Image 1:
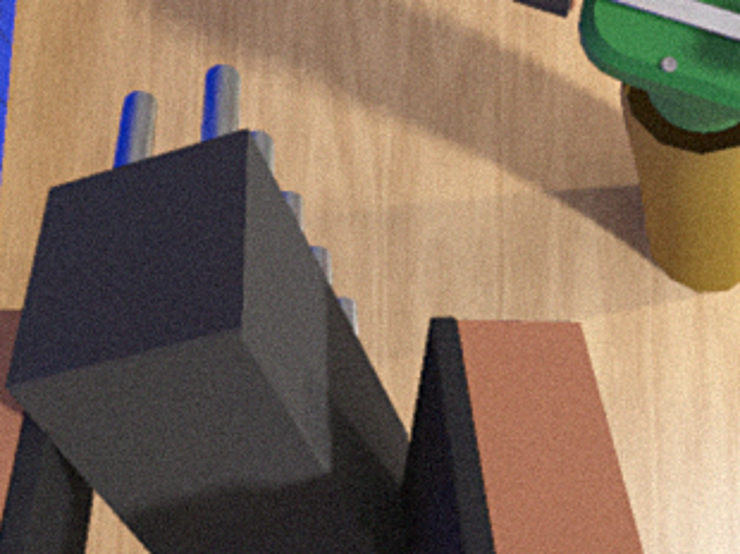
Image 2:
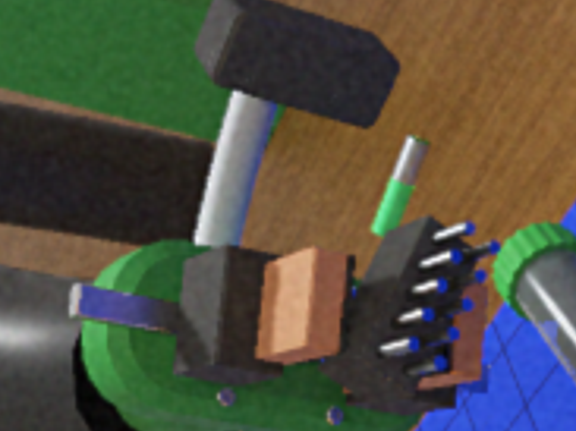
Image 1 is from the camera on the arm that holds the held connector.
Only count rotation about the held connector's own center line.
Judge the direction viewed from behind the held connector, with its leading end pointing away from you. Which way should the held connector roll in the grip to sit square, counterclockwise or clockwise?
clockwise
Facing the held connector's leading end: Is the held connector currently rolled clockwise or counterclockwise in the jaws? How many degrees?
23 degrees clockwise
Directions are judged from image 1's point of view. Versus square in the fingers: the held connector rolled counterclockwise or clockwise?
counterclockwise
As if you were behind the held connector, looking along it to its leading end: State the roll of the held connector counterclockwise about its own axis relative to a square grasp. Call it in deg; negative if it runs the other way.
23
